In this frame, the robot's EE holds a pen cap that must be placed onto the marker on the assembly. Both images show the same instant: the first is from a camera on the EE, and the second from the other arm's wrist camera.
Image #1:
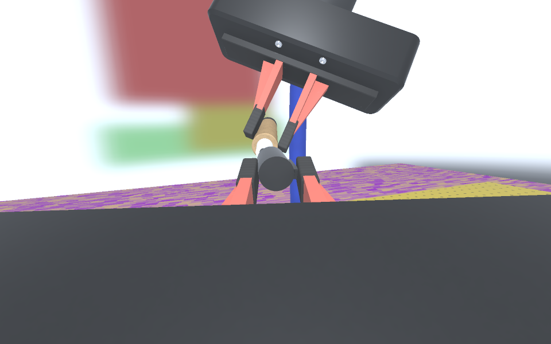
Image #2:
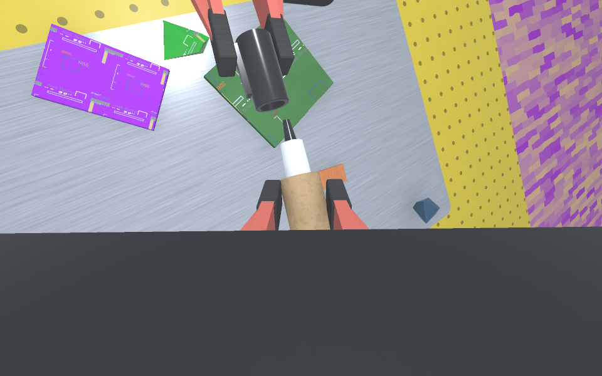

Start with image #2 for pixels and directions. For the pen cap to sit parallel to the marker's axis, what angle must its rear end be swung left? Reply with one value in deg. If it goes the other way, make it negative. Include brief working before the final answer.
Leading end at (272, 106)
30 mm back along its center line: (253, 40)
If it were straight, that would be at (258, 44)
The difference has a component of 3.9 px left
At about 2.16 px/mm, that's 3.9 / 2.16 = 1.8 mm
Its rear end leans asin(1.8 / 30) = 3° that way, so its leading end points right
=> -3

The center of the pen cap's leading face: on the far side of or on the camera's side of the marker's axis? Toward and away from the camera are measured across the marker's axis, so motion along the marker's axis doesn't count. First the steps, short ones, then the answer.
Image #2: leading end at (272, 106), marker at (286, 120)
Image #1: leading end at (270, 160), marker at (262, 157)
Let g be the gap along the axis, d the offset away from image #2's camera, and s the offset to the right in image #2
s ≈ -4.6 mm
In image #2 it looks 7.7 mm out along the axis: 0.95 g - 0.31 d - 0.01 s = 7.7
In image #1 it looks 0.8 mm out along the axis: 0.3 g + 0.94 d - 0.15 s = 0.8
Solving: g = 7.3 mm, d = -2.2 mm
=> camera's side

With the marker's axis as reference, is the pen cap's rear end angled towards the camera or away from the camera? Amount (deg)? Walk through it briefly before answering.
Leading end at (272, 106)
30 mm back along its center line: (253, 40)
If it were straight, that would be at (258, 44)
The difference has a component of 5.6 px towards the camera
At about 1.44 px/mm, that's 5.6 / 1.44 = 3.9 mm
Its rear end leans asin(3.9 / 30) = 7° that way, so its leading end points away from the camera
=> 7 deg towards
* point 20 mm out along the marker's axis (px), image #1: (261, 168)
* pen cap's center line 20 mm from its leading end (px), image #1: (274, 168)
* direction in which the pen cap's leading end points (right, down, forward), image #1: [-0.10, -0.26, 0.96]
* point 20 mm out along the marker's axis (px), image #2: (276, 80)
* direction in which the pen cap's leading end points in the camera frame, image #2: [0.28, 0.96, 0.09]
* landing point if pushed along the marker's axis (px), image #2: (276, 121)
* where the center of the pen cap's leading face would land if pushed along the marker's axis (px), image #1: (271, 156)

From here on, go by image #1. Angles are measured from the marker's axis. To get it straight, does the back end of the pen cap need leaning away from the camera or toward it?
Away from the camera

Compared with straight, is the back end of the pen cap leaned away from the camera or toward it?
Toward the camera
